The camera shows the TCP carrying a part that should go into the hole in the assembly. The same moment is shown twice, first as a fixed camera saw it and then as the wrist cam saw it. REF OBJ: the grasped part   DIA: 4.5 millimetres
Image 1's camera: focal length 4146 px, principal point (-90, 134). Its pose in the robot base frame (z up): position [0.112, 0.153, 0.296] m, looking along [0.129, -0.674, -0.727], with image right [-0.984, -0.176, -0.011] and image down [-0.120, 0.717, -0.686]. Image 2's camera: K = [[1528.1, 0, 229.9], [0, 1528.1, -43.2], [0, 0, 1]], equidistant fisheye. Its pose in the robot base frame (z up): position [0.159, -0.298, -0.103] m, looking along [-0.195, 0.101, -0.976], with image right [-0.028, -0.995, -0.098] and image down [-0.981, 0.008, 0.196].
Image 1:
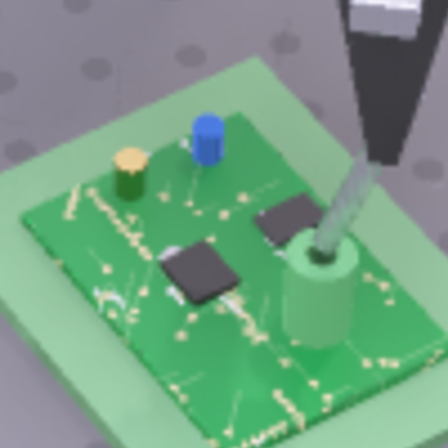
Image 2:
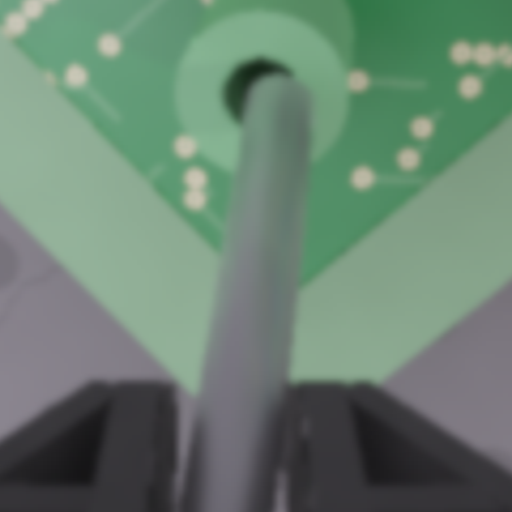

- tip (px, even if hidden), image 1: (323, 244)
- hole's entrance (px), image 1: (322, 253)
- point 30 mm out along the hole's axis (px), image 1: (334, 124)
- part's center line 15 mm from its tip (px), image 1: (356, 187)
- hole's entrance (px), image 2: (261, 95)
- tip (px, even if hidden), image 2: (281, 99)
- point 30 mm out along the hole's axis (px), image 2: (210, 280)
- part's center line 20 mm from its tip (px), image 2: (255, 303)
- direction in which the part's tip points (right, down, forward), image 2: [0.10, -0.47, 0.88]
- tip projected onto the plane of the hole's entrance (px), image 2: (282, 96)
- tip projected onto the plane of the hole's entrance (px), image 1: (323, 247)
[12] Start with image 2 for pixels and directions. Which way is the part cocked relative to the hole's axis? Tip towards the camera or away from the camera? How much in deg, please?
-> 16° towards
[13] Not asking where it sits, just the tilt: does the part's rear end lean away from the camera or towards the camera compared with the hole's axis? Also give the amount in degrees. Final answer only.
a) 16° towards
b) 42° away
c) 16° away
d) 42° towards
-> c
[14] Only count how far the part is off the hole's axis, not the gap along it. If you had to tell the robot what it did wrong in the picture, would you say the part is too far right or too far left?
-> I'd say it's too far right.
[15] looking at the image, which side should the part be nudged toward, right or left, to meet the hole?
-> left
